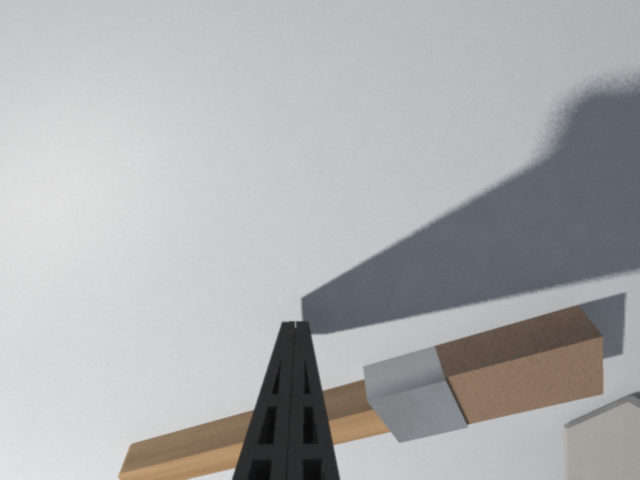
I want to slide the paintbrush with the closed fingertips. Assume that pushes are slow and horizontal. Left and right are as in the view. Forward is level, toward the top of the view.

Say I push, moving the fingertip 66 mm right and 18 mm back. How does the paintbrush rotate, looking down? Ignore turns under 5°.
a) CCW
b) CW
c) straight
b

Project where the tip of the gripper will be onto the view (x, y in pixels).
[496, 371]

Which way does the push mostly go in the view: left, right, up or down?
right
